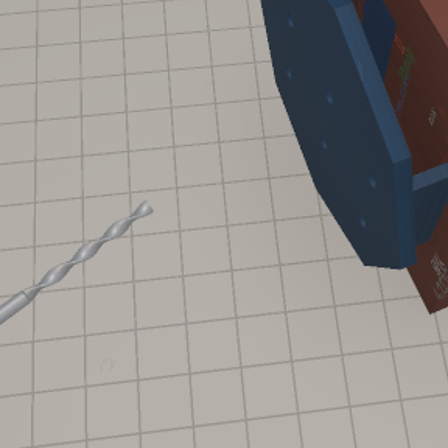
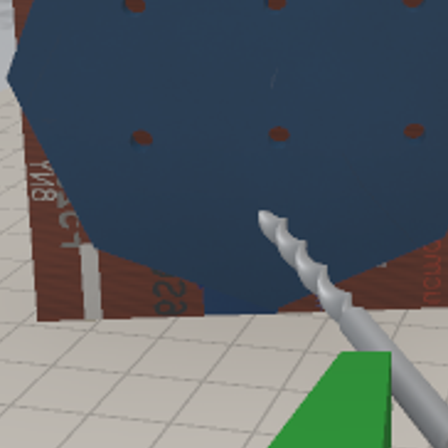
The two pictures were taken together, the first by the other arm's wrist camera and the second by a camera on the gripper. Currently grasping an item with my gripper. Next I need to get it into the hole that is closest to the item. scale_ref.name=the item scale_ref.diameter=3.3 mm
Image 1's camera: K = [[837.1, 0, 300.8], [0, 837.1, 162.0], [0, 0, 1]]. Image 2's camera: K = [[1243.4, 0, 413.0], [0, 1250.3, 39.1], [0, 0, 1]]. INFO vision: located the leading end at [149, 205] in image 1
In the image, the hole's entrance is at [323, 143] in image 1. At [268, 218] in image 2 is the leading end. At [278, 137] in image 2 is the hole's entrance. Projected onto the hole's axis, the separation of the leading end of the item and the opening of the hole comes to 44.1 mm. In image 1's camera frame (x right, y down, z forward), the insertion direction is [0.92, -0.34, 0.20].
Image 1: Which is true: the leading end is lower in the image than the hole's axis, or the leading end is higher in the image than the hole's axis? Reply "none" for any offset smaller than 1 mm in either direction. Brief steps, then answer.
Leading end at [149, 205], hole at [323, 143]
Gap along the axis ≈ 44.1 mm
Pushed straight in, it lands at [325, 140]
Its miss has a component of 2.5 px up in the image
Scale that way ≈ 4.15 px/mm
Offset = 2.5 / 4.15 = 0.6 mm
Final answer: none

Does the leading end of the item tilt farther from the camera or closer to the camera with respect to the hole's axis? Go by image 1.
Farther

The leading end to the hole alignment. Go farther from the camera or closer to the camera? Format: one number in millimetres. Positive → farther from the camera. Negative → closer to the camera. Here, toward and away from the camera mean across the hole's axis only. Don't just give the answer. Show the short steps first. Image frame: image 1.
Image 1: leading end at [149, 205], hole at [323, 143]
Image 2: leading end at [268, 218], hole at [278, 137]
Let g be the gap along the axis, d the offset away from image 1's camera, and s the offset downward in image 1
s ≈ -0.6 mm
In image 1 it looks 42.3 mm out along the axis: 0.97 g + 0.23 d = 42.3
In image 2 it looks 10.2 mm out along the axis: 0.29 g + 0.92 d + 0.25 s = 10.2
Solving: g = 44.2 mm, d = -2.7 mm
Final answer: 2.7

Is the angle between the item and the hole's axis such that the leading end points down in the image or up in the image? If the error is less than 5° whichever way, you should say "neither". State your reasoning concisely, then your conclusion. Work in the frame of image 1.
Leading end at [149, 205]
30 mm back along its center line: [38, 287]
If it were straight, that would be at [20, 253]
The difference has a component of 37.7 px down in the image
At about 4.55 px/mm, that's 37.7 / 4.55 = 8.3 mm
Its rear end leans asin(8.3 / 30) = 16° that way, so its leading end points up in the image
Final answer: Up
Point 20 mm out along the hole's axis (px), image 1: [247, 172]
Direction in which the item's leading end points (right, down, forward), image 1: [0.75, -0.58, 0.32]
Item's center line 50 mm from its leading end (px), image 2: [415, 395]
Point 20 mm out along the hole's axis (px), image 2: [273, 178]
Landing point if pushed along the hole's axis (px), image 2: [282, 120]
